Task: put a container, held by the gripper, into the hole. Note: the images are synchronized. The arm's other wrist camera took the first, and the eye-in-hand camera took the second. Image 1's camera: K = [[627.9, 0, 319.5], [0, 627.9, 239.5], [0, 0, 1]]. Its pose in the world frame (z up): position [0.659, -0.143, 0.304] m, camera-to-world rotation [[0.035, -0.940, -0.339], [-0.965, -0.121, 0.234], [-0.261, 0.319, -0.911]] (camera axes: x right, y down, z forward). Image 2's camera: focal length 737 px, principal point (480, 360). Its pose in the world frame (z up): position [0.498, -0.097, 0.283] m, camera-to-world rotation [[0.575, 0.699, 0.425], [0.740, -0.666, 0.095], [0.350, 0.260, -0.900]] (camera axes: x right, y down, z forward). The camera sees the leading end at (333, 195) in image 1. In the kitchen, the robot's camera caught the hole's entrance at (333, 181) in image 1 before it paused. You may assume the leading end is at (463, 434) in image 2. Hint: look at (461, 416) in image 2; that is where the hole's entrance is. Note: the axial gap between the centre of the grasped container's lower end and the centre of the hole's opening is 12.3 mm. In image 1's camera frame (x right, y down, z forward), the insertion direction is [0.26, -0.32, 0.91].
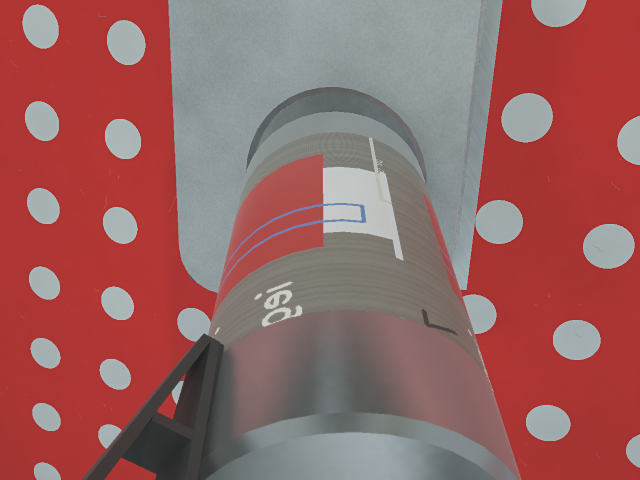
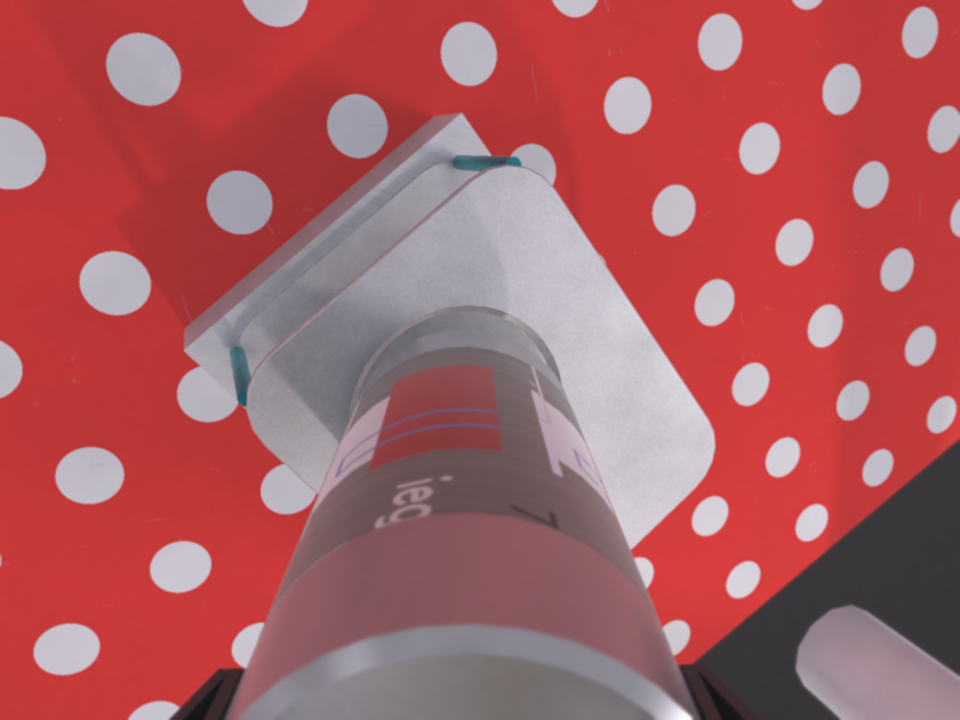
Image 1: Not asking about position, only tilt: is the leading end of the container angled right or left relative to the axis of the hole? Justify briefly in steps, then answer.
Leading end at (333, 195)
50 mm back along its center line: (336, 277)
If it were straight, that would be at (290, 241)
The difference has a component of 44.2 px right
At about 3.47 px/mm, that's 44.2 / 3.47 = 12.7 mm
Its tail end leans asin(12.7 / 50) = 15° that way, so its leading end points left
Final answer: left
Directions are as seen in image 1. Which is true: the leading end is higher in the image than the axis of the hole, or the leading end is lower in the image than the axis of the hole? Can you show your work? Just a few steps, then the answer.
Leading end at (333, 195), hole at (333, 181)
Gap along the axis ≈ 12.3 mm
Pushed straight in, it lands at (341, 187)
Its miss has a component of 4.7 px down in the image
Scale that way ≈ 2.65 px/mm
Offset = 4.7 / 2.65 = 1.8 mm
Final answer: lower
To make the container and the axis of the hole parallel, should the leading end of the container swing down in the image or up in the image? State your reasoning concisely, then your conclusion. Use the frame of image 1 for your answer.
Leading end at (333, 195)
50 mm back along its center line: (336, 277)
If it were straight, that would be at (290, 241)
The difference has a component of 35.1 px down in the image
At about 3.35 px/mm, that's 35.1 / 3.35 = 10.5 mm
Its tail end leans asin(10.5 / 50) = 12° that way, so its leading end points up in the image
Final answer: down
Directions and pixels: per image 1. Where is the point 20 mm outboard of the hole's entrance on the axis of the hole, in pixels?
(318, 195)
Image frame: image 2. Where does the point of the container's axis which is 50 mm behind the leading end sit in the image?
(463, 520)
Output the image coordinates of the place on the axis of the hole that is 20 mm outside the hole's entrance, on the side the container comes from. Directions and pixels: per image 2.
(485, 440)
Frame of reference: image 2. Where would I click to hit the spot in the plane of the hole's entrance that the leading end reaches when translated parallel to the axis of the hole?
(450, 420)
